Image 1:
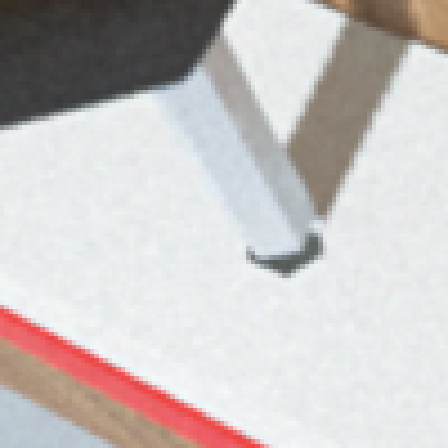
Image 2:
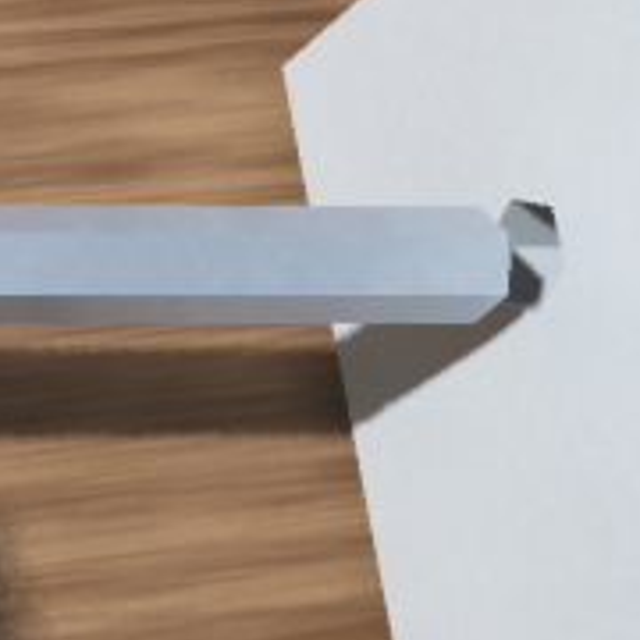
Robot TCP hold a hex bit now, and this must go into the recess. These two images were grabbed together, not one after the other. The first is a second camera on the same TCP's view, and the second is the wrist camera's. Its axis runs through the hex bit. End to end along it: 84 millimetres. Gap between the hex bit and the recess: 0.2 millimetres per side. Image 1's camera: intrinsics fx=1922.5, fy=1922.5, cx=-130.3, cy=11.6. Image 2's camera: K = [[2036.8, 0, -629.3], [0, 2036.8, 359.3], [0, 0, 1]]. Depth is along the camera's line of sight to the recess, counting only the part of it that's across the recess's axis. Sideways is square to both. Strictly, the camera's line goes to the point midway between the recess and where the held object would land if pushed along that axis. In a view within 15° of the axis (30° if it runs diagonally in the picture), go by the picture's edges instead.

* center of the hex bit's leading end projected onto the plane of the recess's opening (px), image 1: (281, 232)
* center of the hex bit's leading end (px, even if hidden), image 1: (275, 222)
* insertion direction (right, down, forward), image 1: [0.37, 0.43, 0.82]
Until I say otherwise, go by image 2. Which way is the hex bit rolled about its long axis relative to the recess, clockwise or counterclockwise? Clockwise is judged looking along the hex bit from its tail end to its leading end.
clockwise
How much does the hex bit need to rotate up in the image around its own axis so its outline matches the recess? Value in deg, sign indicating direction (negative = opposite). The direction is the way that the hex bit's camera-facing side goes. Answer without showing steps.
21.4
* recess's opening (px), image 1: (284, 237)
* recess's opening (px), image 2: (524, 255)
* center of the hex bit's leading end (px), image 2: (483, 264)
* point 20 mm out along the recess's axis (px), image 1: (234, 149)
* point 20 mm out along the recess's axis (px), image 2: (208, 253)
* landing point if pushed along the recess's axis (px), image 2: (523, 264)
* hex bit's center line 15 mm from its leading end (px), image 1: (237, 154)
